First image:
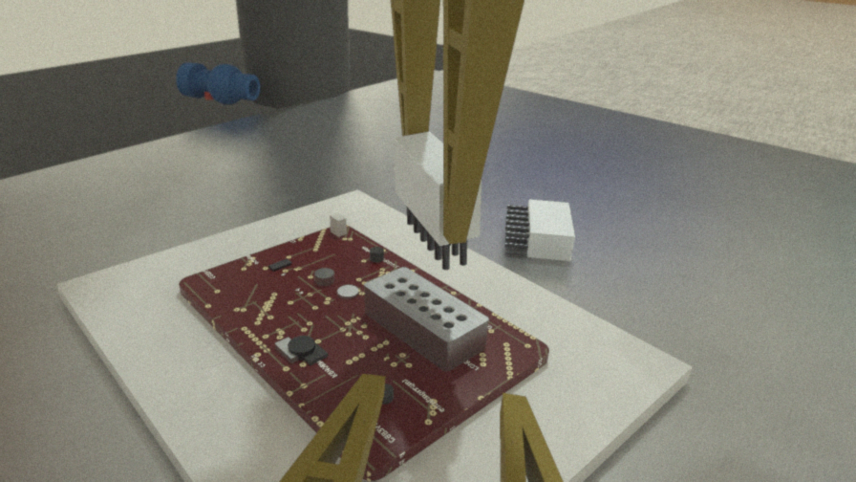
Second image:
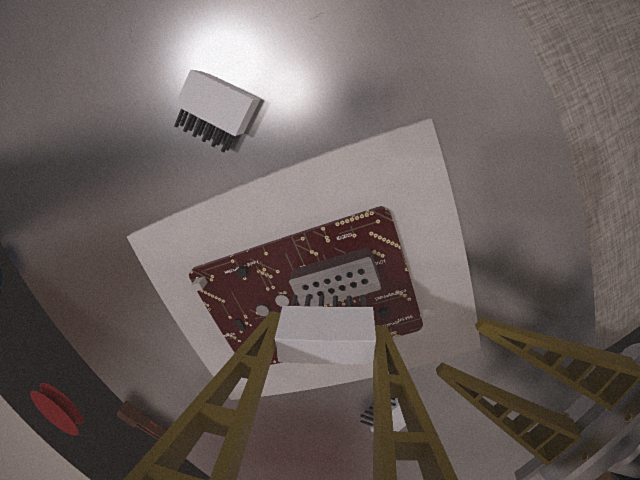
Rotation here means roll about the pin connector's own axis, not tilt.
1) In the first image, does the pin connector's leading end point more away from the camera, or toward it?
Away
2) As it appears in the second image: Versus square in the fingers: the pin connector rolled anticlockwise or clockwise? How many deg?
Anticlockwise, 6°
